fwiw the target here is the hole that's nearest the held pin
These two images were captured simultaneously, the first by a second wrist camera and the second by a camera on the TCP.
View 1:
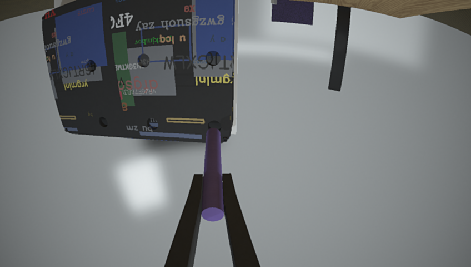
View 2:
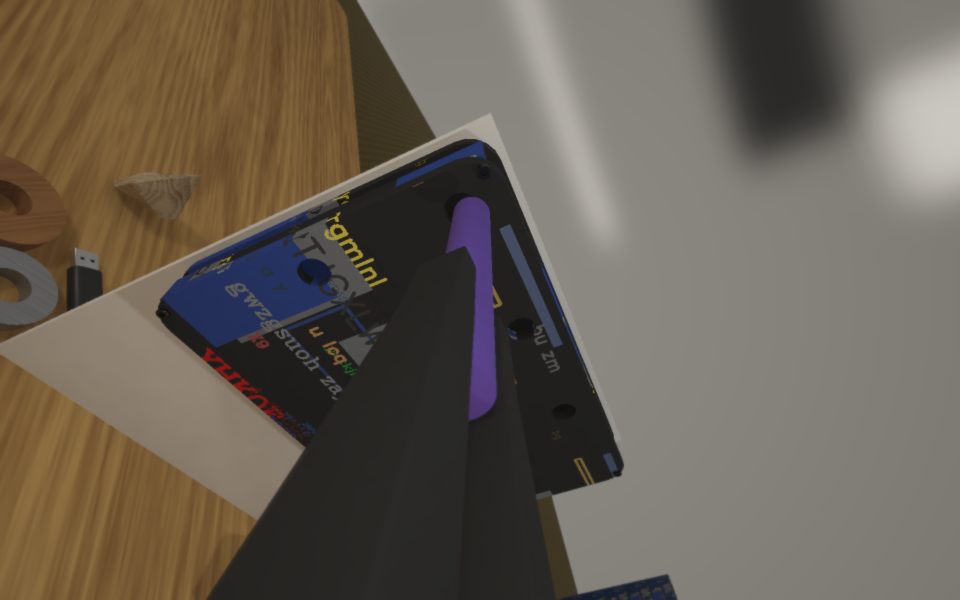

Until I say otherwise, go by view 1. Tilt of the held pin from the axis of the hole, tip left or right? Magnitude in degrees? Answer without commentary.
left, 8 degrees
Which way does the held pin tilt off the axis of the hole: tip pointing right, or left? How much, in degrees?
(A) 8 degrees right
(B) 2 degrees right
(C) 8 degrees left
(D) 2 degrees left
C
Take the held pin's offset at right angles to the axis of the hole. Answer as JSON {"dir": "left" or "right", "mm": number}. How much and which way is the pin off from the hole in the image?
{"dir": "right", "mm": 1}
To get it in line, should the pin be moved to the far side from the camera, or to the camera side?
To the camera side, 3 mm.
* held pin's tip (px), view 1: (213, 134)
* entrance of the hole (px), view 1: (214, 126)
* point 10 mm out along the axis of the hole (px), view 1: (212, 132)
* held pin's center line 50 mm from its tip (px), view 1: (212, 170)
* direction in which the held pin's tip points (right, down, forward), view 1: [-0.08, -0.49, 0.87]
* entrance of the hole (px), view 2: (461, 209)
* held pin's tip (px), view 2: (471, 214)
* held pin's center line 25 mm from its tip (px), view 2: (469, 243)
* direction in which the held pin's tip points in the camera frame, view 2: [0.01, -0.48, 0.88]
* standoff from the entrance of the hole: 7 mm
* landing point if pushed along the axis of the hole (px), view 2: (470, 205)
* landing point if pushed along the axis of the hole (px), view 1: (214, 130)
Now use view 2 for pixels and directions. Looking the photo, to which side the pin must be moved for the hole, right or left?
Left
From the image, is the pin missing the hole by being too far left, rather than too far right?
No
